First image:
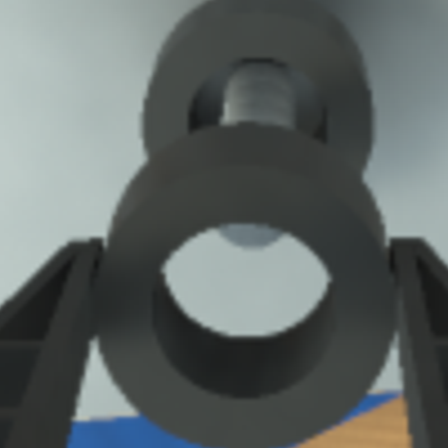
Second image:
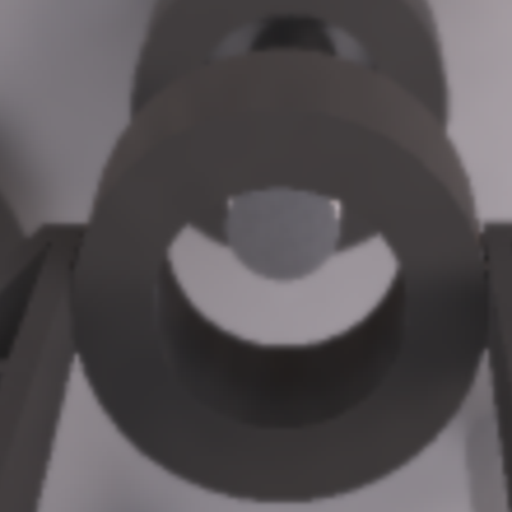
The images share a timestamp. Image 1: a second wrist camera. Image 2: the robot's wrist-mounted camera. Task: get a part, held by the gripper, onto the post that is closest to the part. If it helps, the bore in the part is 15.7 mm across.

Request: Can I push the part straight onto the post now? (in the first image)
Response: Yes. It's lined up and straight, so slide it straight on.
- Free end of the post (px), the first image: (252, 209)
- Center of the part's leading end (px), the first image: (247, 256)
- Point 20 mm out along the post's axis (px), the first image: (247, 277)
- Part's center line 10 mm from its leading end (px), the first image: (245, 293)
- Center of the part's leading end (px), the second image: (284, 235)
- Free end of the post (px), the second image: (282, 227)
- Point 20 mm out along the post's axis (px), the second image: (277, 325)
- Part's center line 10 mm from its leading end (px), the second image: (281, 284)
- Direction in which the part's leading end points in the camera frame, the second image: [0.01, -0.30, 0.95]
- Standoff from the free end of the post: 8.1 mm
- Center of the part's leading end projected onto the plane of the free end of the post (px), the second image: (286, 199)
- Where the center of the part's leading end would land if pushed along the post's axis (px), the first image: (249, 230)
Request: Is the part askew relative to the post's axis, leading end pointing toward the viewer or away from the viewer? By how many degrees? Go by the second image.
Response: 0.0°
